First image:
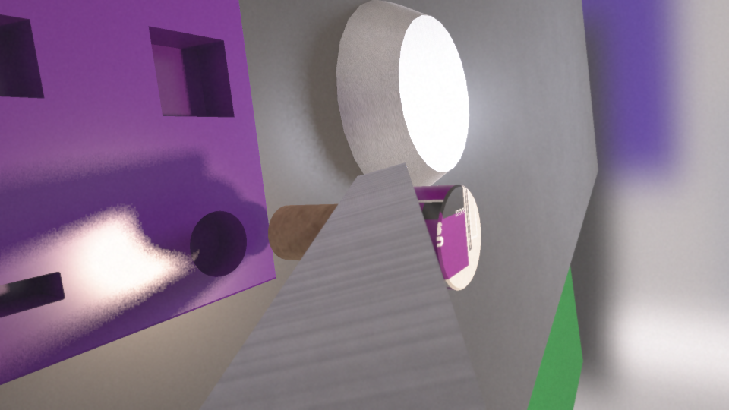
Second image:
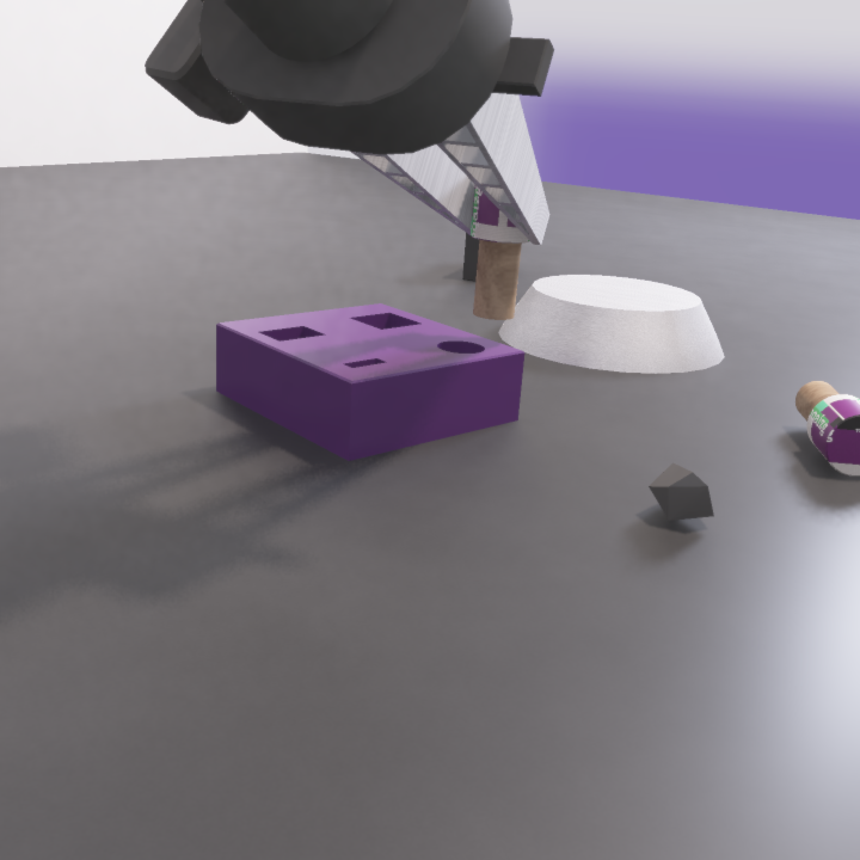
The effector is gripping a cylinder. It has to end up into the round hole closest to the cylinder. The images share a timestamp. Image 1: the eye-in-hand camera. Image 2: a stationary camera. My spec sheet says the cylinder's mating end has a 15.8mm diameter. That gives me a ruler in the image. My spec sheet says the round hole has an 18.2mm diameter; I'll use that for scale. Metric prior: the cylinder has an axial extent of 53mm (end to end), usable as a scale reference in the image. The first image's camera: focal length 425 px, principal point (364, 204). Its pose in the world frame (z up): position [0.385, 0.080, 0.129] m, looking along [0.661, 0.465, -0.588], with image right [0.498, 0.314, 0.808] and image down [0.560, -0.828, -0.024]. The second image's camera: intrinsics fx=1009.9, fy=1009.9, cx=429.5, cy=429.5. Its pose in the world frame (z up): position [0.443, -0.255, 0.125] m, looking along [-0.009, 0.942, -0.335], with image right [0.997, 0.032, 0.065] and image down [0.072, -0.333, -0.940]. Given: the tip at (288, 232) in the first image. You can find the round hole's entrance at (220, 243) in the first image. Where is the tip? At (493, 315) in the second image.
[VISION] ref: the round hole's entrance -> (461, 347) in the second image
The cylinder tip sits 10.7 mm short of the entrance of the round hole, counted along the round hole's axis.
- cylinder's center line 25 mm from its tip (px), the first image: (357, 234)
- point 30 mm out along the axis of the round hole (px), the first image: (297, 247)
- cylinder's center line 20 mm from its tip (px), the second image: (498, 263)
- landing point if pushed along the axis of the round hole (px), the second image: (491, 342)
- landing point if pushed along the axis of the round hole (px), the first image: (264, 231)

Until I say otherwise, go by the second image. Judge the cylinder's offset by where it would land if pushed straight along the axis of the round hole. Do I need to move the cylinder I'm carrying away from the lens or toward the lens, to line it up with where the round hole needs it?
I need to move it toward the lens.

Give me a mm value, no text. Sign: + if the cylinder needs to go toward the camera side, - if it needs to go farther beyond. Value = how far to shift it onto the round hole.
11.2

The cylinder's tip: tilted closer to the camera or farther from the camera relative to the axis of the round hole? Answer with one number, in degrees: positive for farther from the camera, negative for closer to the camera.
0.0

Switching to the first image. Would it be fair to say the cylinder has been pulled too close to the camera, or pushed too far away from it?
pushed

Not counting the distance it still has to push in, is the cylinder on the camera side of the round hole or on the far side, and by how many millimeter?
On the far side, 15.4 mm.
